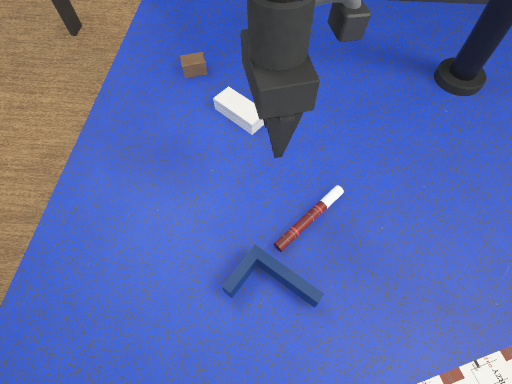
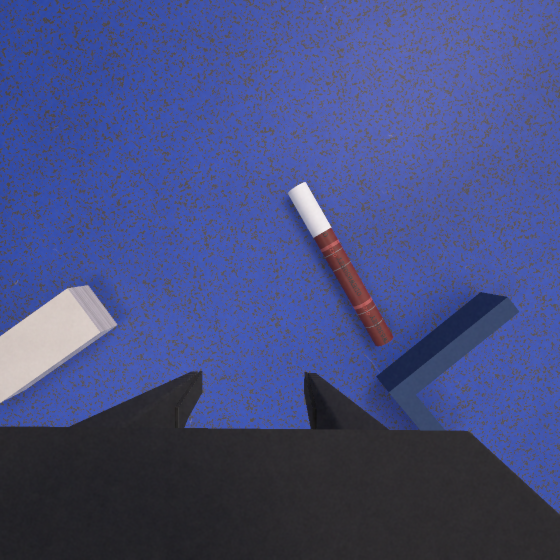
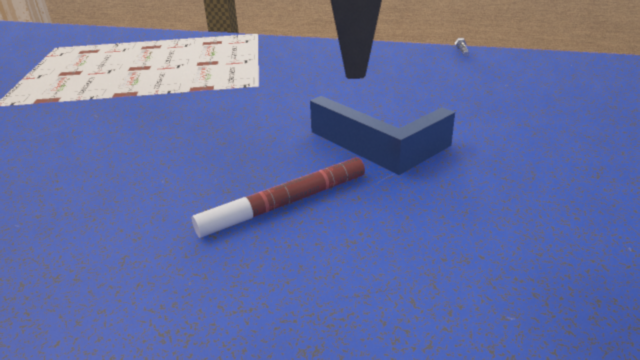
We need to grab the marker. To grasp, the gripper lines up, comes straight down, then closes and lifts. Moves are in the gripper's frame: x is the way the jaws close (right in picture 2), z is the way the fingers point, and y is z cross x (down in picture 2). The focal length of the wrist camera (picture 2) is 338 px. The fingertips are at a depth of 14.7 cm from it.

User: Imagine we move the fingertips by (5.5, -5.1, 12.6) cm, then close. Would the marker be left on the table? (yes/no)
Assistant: no

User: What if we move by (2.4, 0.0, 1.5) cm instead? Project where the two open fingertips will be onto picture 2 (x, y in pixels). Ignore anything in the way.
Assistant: (260, 370) and (352, 371)

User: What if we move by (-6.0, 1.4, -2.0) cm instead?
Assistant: (33, 435) and (149, 436)

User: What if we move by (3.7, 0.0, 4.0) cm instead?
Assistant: (285, 355) and (364, 356)

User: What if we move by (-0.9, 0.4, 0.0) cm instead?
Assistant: (182, 391) and (283, 392)

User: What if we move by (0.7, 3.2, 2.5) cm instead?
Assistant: (227, 424) and (312, 425)

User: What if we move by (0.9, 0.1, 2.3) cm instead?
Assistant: (231, 366) and (319, 367)

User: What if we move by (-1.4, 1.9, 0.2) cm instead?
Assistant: (171, 422) and (270, 423)

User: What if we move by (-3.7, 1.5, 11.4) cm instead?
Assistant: (188, 345) and (245, 345)
